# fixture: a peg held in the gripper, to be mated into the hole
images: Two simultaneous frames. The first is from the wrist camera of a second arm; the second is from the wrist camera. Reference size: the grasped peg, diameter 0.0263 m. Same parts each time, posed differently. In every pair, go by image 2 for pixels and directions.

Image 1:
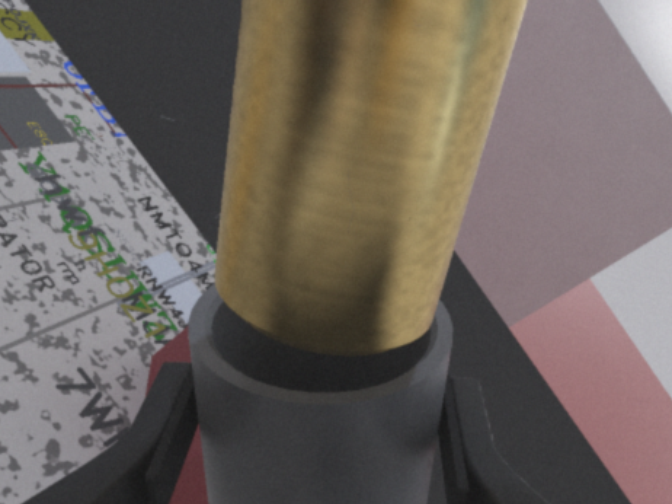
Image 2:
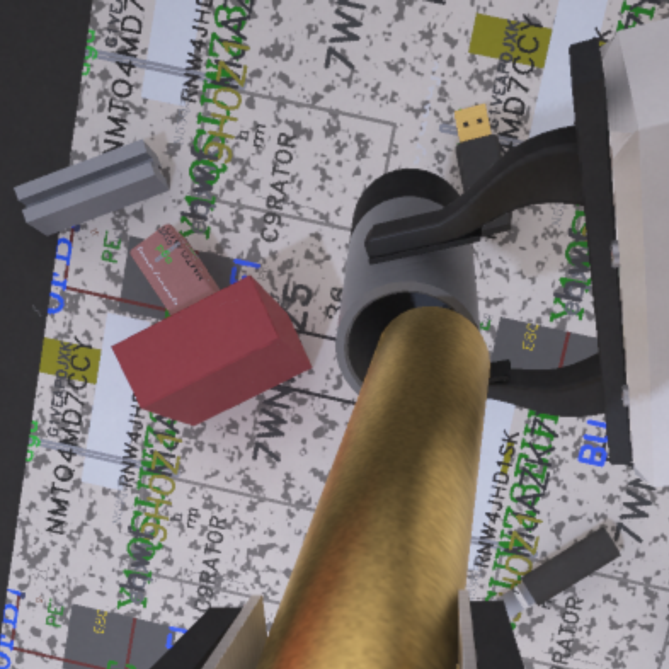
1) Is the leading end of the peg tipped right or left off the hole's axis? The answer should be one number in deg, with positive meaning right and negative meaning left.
6.6
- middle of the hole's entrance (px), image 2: (409, 353)
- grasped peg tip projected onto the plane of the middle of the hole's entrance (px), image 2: (433, 345)

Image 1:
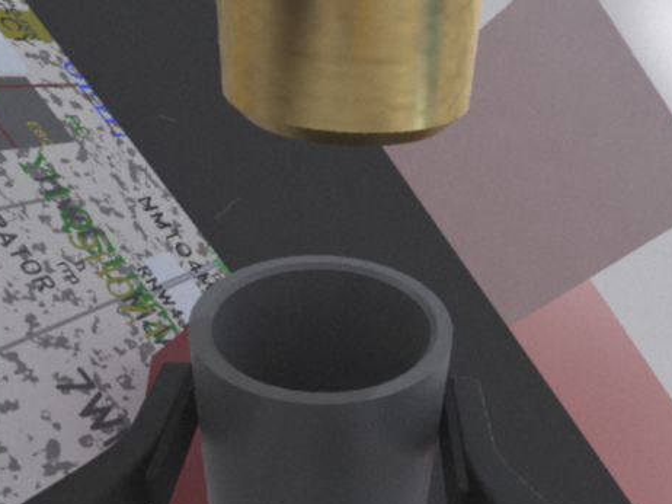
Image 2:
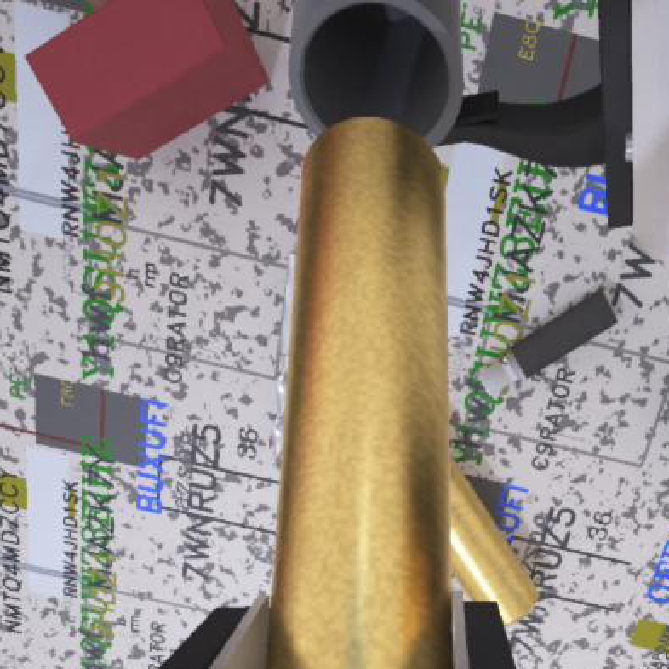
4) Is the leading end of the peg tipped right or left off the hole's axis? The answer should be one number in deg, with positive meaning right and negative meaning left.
0.5
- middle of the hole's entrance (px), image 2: (377, 86)
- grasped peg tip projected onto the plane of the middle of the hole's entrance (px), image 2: (375, 75)
